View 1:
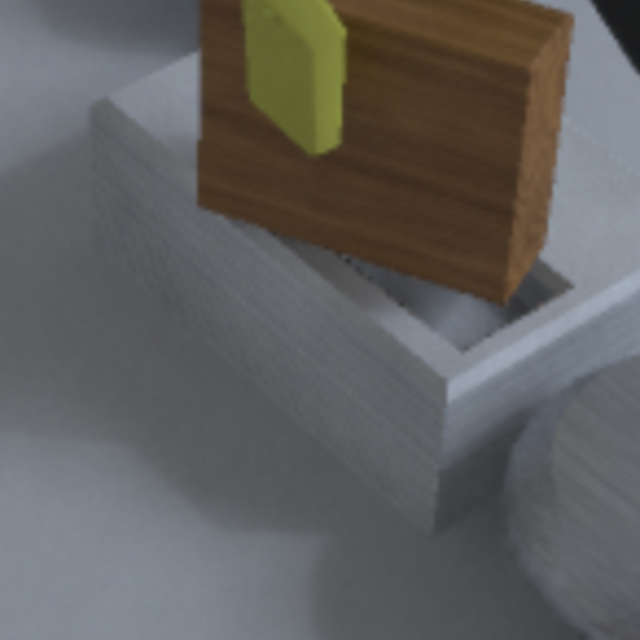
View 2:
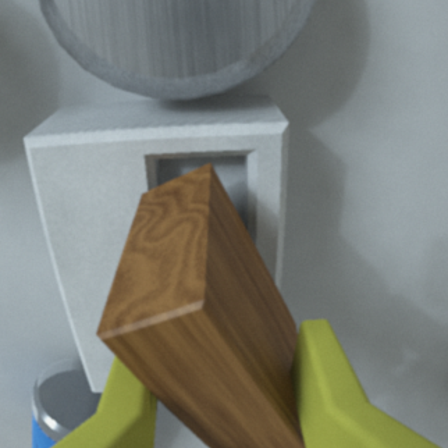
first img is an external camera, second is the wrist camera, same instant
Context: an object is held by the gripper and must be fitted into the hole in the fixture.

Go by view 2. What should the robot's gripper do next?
Swing the object's back end 2.3° to the right and 2.6° toward the viewer, pivoting on its leading end. Turn it 24.4° clockwise, as seen from its back end. Move the object 5.4 mm to the left. Then slide it straight in.
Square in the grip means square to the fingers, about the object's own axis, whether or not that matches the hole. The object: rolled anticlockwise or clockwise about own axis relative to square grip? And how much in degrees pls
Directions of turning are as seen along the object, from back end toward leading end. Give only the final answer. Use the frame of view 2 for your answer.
Anticlockwise, 27.7°
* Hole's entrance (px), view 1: [389, 217]
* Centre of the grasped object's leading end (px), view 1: [370, 229]
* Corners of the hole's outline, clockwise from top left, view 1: [227, 151], [324, 100], [558, 285], [460, 342]
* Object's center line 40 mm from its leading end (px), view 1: [385, 13]
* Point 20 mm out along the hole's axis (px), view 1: [397, 118]
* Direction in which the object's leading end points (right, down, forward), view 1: [-0.03, 0.65, 0.76]
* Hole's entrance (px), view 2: [206, 267]
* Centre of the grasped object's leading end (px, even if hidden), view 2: [227, 265]
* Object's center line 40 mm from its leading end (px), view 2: [229, 402]
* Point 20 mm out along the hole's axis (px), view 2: [207, 321]
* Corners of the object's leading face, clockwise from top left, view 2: [146, 193], [209, 165], [292, 321], [240, 338]
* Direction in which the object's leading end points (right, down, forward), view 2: [0.06, -0.48, 0.87]
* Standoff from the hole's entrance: 1.2 mm
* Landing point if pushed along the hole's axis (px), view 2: [227, 262]
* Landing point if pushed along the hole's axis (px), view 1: [370, 235]
